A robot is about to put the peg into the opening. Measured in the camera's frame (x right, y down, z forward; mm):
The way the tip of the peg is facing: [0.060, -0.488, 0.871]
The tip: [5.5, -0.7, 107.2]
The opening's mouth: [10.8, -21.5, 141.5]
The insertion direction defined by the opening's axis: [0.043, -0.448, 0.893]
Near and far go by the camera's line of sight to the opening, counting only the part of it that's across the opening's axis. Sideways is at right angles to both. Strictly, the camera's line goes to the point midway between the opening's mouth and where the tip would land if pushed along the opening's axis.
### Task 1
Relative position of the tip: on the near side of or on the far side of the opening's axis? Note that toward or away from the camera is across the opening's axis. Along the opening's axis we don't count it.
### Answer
Far side
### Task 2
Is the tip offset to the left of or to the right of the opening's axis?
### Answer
Left
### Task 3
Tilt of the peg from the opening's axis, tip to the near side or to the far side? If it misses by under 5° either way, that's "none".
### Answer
none
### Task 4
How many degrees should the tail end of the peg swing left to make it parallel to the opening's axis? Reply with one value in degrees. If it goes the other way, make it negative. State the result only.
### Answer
-1.2
